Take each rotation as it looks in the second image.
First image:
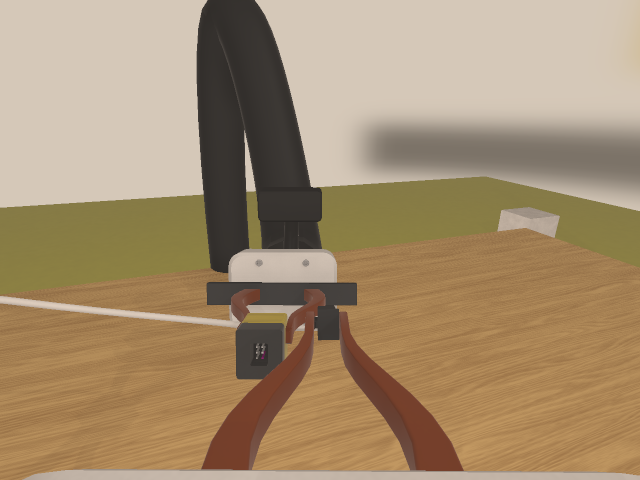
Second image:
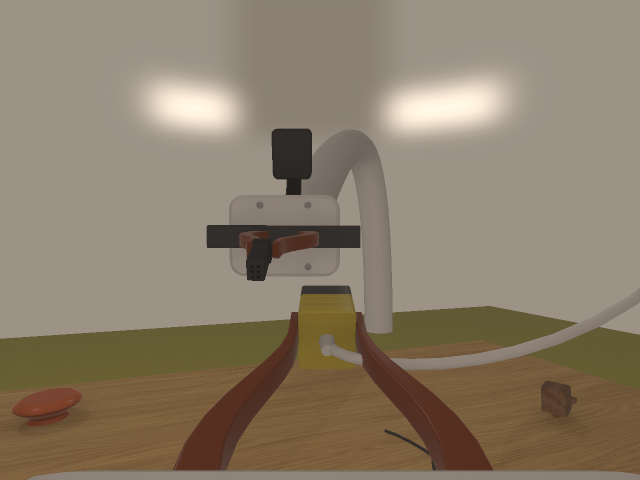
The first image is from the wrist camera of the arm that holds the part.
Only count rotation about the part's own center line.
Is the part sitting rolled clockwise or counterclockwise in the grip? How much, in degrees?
1.4 degrees clockwise
